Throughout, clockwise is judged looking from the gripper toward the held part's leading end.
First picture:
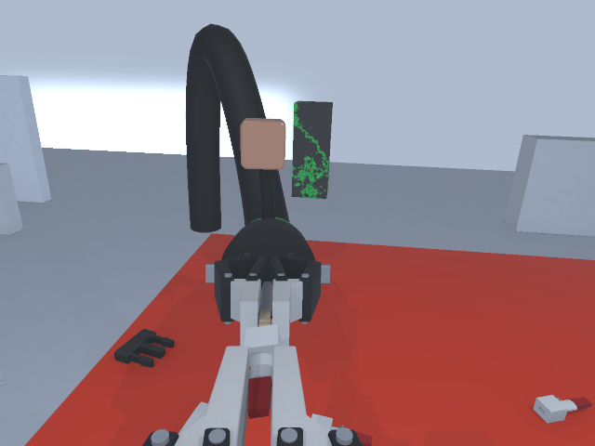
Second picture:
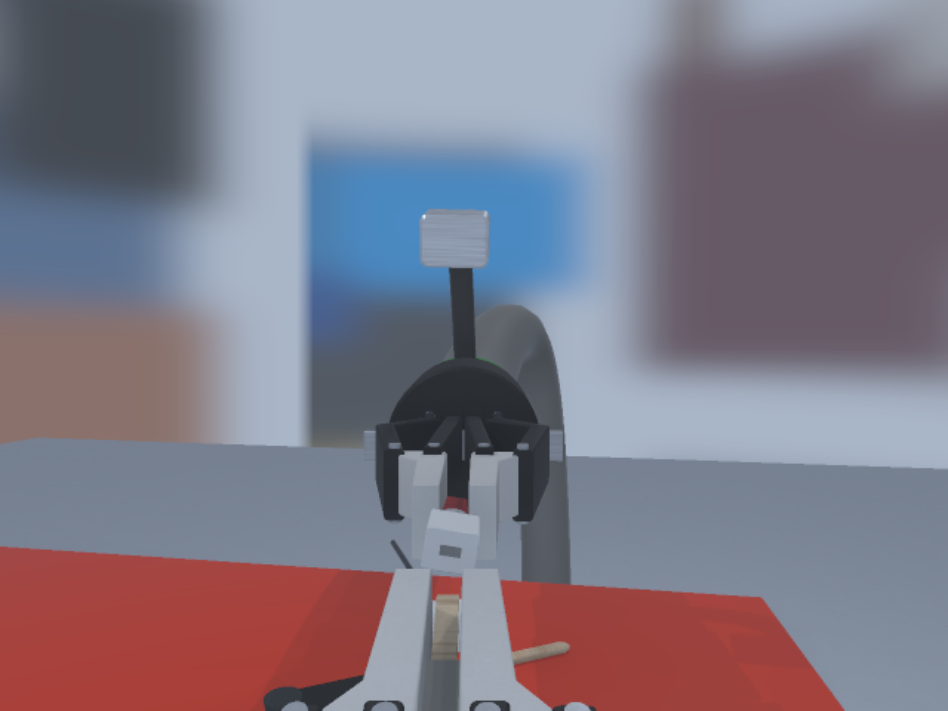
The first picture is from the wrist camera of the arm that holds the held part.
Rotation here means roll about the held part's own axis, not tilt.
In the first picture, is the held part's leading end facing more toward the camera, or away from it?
Away

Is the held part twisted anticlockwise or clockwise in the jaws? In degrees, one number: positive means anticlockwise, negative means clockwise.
+9
